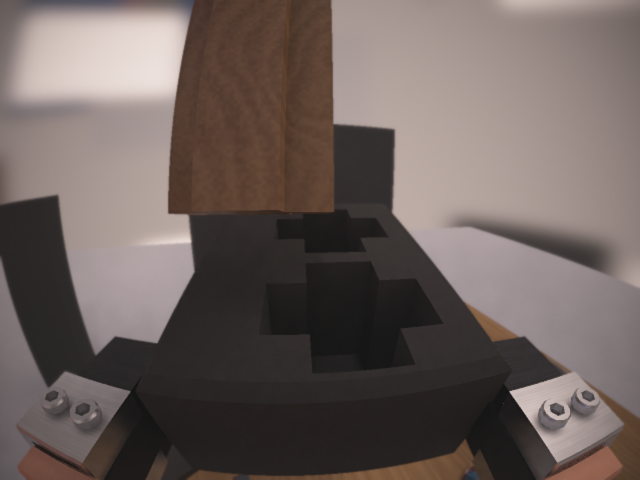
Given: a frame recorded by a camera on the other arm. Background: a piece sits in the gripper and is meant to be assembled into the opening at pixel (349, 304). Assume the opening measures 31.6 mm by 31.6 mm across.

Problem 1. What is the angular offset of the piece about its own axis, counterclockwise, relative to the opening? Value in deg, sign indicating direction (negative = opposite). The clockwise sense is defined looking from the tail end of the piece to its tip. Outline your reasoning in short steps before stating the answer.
Across its tip, its midline runs from [182, 214] to [330, 212]
Matched to the opening, that would run from [181, 214] to [330, 212]
So it's rolled about 2° clockwise
=> -2

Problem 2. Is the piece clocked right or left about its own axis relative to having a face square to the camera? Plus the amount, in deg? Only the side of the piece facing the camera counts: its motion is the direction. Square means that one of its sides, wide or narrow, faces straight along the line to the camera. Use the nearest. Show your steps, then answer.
Across its tip, its midline runs from [182, 214] to [330, 212]
Square to the camera, that would run from [177, 214] to [328, 213]
So it's rolled about 11° left
=> 11° left

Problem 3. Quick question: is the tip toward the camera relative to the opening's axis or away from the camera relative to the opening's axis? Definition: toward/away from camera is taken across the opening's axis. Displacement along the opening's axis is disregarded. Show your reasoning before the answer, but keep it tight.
Tip at [253, 213], opening at [349, 304]
Gap along the axis ≈ 14.3 mm
Pushed straight in, it lands at [259, 277]
Its miss has a component of 29.1 px away from the camera
Scale that way ≈ 2.92 px/mm
Offset = 29.1 / 2.92 = 10.0 mm
=> Away

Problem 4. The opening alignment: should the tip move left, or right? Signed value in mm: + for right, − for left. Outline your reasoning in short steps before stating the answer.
Tip at [253, 213], opening at [349, 304]
Gap along the axis ≈ 14.3 mm
Pushed straight in, it lands at [259, 277]
Its miss has a component of 89.9 px left
Scale that way ≈ 5.13 px/mm
Offset = 89.9 / 5.13 = 17.5 mm
=> +17.5

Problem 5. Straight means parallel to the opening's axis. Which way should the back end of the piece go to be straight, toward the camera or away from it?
Toward the camera, by 21°.

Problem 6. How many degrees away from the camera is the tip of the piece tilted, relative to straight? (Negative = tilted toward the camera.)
-21°

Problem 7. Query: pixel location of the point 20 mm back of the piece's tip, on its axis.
[255, 112]

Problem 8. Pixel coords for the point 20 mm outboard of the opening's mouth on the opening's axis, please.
[356, 198]

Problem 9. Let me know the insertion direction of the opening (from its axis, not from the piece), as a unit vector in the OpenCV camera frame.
[-0.01, 0.91, 0.42]

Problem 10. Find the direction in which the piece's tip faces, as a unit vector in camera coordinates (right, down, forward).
[0.00, 1.00, 0.07]
